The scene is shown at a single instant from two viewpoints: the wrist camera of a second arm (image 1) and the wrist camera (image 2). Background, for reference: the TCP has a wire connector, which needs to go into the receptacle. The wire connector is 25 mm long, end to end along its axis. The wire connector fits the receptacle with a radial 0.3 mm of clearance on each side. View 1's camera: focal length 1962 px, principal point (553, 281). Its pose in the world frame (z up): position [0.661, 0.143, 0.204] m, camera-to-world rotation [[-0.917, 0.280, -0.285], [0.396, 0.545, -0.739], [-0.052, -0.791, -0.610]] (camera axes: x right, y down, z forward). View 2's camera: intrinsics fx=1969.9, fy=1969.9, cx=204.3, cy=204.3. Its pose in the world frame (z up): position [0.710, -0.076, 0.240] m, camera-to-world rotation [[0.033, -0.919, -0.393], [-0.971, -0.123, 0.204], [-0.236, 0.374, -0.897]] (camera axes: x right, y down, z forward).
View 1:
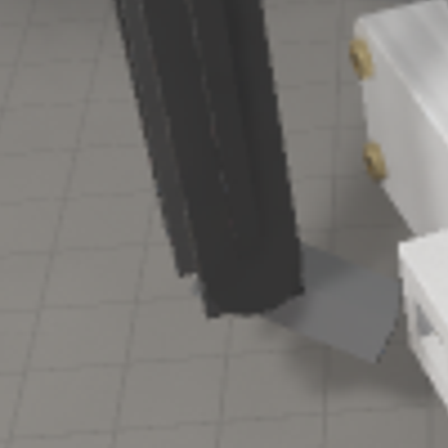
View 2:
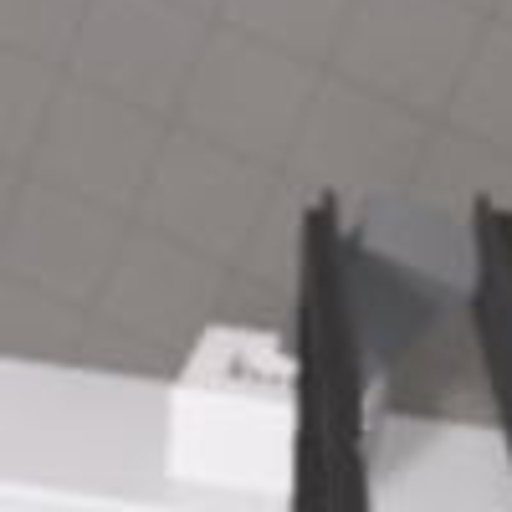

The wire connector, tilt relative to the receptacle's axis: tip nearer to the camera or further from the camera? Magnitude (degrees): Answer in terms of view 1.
3.5° nearer
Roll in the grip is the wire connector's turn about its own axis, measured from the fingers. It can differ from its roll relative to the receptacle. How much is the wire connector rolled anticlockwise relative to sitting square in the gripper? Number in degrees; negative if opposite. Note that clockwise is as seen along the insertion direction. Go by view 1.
-14.4
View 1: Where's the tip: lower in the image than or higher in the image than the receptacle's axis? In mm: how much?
3.8 mm higher
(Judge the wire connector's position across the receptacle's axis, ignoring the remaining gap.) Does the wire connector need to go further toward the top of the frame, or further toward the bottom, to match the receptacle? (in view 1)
Further toward the bottom
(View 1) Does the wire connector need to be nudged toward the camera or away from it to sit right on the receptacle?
Toward it
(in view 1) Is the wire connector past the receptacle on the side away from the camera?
Yes
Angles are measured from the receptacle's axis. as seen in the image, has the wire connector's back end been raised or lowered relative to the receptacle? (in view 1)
it's been raised.
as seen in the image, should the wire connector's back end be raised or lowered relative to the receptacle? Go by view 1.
it should be lowered.
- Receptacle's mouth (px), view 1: (432, 342)
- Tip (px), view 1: (390, 323)
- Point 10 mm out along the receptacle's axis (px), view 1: (357, 365)
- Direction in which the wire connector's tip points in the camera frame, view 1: [0.91, 0.38, 0.17]
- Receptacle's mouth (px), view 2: (283, 369)
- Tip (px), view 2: (325, 349)
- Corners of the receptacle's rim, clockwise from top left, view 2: (239, 348), (340, 362), (328, 391), (225, 376)
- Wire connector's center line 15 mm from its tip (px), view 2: (382, 287)
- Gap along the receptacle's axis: 3.7 mm
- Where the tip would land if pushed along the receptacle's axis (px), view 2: (323, 379)
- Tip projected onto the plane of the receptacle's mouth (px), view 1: (418, 315)
